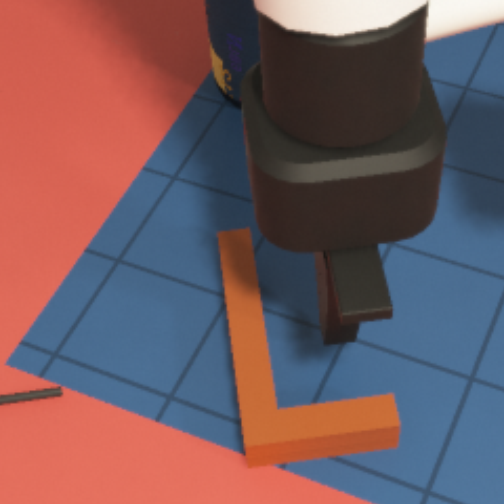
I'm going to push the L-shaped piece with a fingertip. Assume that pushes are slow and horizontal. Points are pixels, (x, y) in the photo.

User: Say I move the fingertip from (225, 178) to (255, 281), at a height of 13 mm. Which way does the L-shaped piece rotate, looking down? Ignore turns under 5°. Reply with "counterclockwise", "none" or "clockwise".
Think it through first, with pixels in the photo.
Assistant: In the photo, it goes mostly down.
The center of mass is at (274, 366). Projected to the push's height, it's at (273, 360).
The push's line passes through the center of mass.
Pushing down, through the center of mass, slides it with almost no turn.
Answer: none
